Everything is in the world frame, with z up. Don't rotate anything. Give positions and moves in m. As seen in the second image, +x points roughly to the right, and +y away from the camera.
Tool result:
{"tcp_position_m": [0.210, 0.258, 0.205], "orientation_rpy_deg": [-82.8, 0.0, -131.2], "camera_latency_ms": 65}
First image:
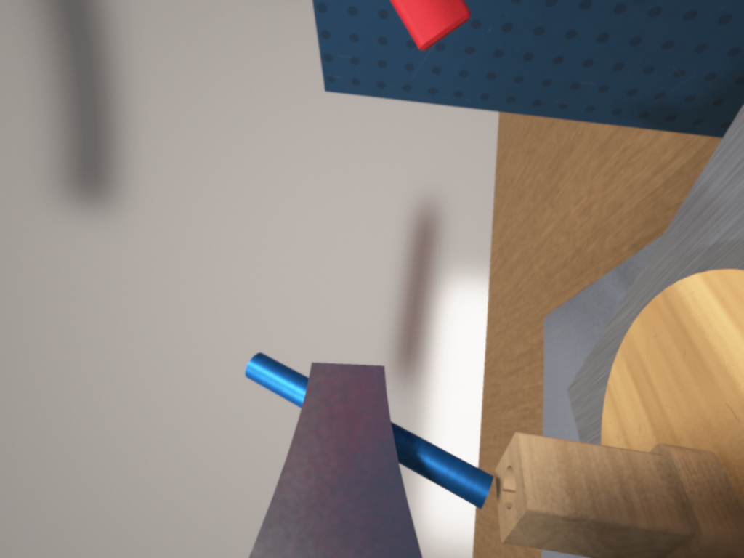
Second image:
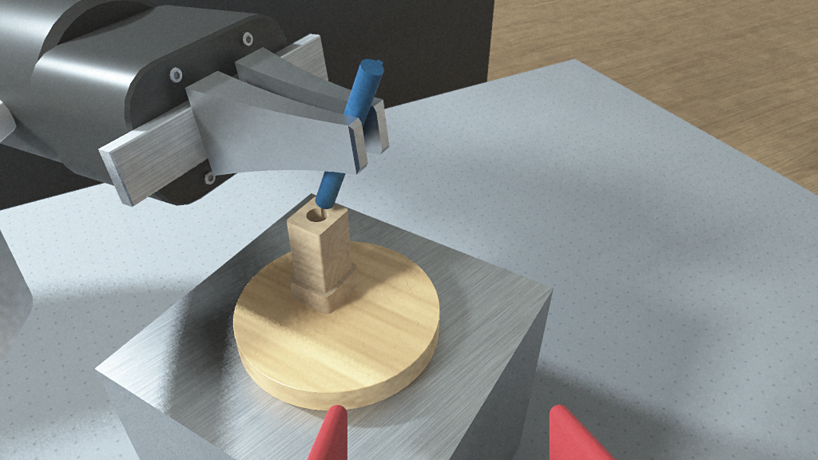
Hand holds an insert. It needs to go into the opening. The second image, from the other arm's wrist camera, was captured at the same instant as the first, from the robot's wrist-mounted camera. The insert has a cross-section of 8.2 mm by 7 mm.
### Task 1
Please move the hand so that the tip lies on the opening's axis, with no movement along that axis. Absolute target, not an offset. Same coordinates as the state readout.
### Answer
[0.207, 0.255, 0.205]
